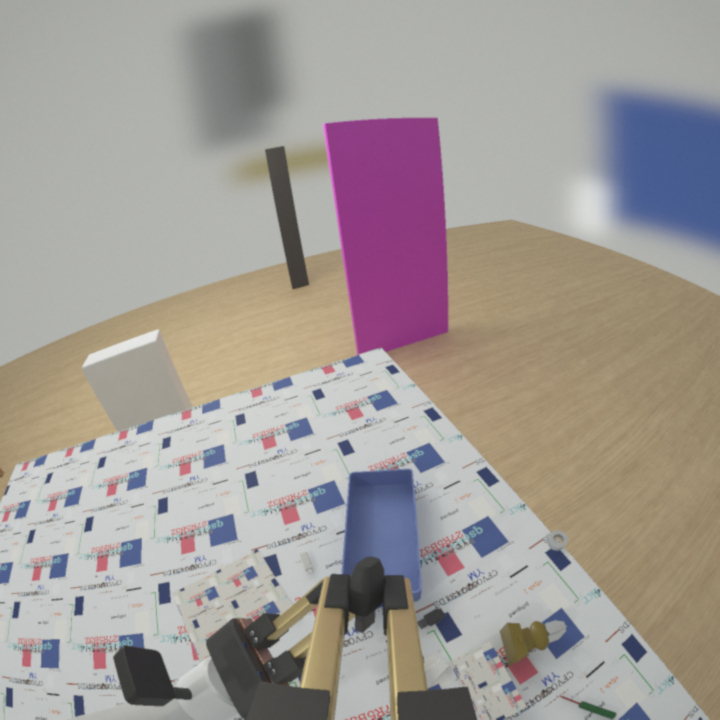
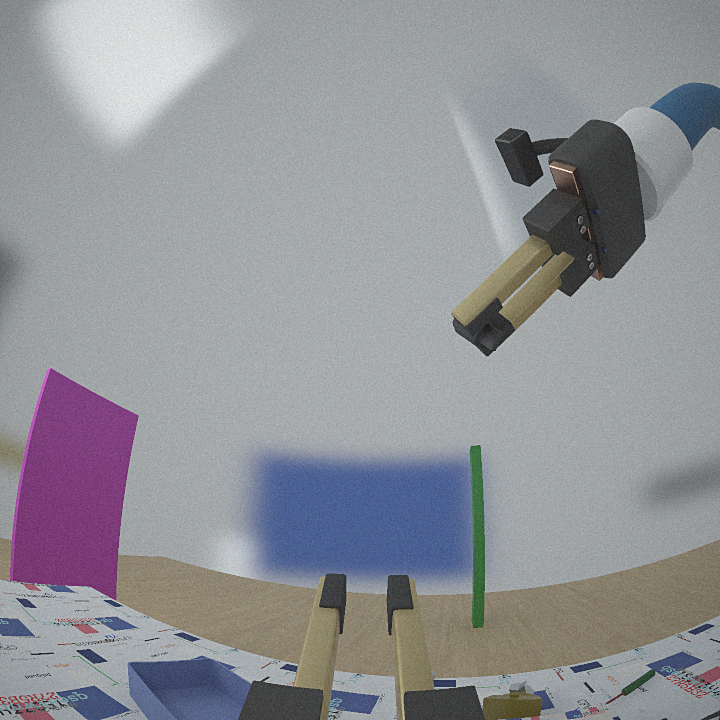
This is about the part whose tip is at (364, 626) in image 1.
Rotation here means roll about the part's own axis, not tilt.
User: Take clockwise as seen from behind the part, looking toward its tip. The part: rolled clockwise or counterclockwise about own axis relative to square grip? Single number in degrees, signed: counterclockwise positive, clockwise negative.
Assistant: -30

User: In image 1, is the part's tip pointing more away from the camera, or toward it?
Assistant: away

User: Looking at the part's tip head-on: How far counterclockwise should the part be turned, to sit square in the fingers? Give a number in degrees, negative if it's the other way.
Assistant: -30

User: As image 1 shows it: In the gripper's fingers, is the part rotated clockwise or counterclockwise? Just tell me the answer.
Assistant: clockwise

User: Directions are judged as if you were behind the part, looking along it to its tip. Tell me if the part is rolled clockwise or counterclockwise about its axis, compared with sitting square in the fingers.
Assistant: clockwise
